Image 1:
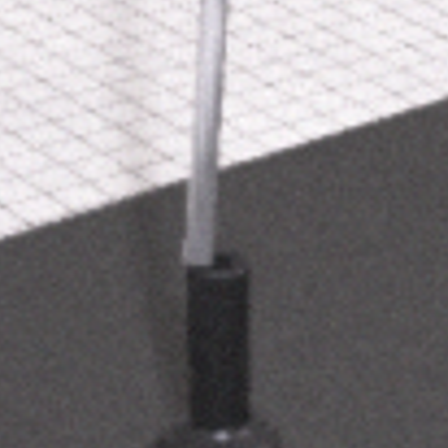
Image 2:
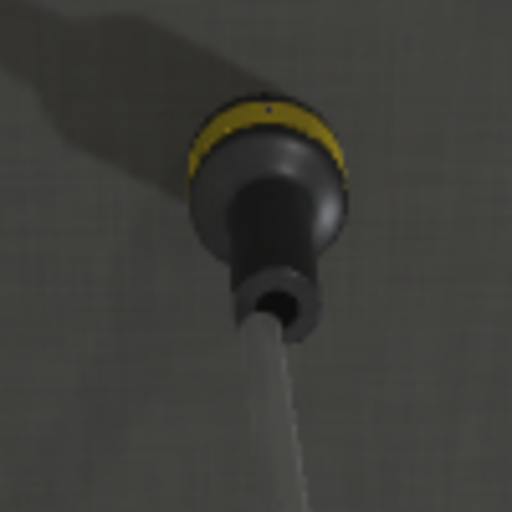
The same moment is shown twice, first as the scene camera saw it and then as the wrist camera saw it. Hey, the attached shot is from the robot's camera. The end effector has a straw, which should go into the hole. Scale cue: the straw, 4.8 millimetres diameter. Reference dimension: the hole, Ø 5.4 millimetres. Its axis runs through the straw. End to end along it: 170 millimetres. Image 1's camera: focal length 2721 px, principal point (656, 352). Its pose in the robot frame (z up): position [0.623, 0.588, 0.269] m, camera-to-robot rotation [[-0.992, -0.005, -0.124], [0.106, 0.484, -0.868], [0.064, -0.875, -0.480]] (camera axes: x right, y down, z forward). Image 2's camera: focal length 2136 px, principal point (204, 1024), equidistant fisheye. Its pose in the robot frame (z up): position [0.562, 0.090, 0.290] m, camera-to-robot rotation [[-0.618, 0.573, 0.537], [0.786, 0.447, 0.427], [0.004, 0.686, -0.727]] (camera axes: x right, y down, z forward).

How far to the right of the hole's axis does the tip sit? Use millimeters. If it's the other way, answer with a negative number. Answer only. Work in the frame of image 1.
-3

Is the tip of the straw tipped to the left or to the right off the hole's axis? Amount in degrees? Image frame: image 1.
4.0° left

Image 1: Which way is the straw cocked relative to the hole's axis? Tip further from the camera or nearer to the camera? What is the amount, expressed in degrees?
1.6° nearer

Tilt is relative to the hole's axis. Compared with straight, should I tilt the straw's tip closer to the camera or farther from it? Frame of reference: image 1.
Farther from the camera.
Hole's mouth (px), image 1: (217, 262)
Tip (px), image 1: (198, 260)
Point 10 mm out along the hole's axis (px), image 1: (216, 209)
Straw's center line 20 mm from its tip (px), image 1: (205, 153)
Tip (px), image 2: (261, 329)
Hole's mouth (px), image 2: (277, 309)
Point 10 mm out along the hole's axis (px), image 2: (280, 344)
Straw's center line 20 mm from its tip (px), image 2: (269, 391)
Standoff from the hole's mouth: 0 mm
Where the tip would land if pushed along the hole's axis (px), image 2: (260, 328)
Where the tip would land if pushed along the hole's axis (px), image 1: (198, 262)
